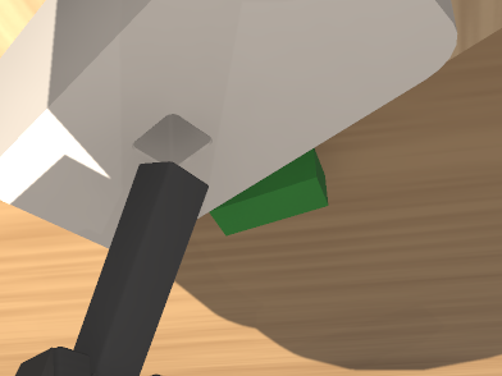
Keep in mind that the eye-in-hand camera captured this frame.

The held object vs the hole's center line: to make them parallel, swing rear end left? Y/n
No

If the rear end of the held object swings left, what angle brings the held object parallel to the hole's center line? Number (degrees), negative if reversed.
-22

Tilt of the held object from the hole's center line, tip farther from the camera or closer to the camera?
Closer

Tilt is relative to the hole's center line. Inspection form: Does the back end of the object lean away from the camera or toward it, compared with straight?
The back end leans 20° away from the camera.

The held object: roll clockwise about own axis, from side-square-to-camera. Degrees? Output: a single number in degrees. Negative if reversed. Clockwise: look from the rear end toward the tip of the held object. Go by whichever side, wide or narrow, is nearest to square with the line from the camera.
36
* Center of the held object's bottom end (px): x=174, y=174
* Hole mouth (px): x=171, y=143
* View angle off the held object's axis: 73°
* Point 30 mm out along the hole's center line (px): x=176, y=311
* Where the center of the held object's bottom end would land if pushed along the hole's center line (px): x=173, y=142
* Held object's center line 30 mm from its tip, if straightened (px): x=179, y=348
